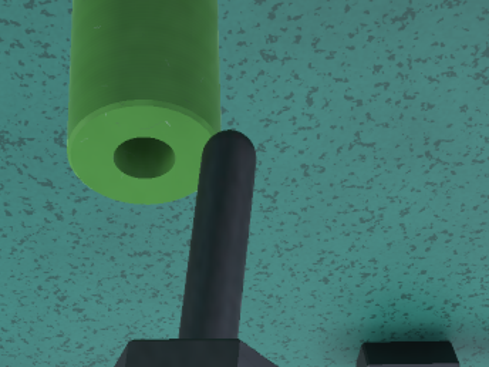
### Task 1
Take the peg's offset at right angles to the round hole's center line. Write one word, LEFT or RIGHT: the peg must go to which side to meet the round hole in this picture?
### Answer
LEFT

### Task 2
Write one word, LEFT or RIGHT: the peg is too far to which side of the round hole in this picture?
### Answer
RIGHT

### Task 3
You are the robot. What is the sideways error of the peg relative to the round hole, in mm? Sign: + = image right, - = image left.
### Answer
+9 mm

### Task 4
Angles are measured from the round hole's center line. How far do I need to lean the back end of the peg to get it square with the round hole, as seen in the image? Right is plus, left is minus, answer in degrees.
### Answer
7°

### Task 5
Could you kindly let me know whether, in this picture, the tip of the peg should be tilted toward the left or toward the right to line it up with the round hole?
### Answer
The tip should be tilted toward the left.

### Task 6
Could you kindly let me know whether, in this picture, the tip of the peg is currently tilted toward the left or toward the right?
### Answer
The tip is tilted toward the right.

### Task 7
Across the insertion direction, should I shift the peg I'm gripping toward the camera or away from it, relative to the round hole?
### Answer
I should shift it away from the camera.

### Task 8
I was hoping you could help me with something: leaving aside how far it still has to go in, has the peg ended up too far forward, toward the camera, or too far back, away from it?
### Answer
forward
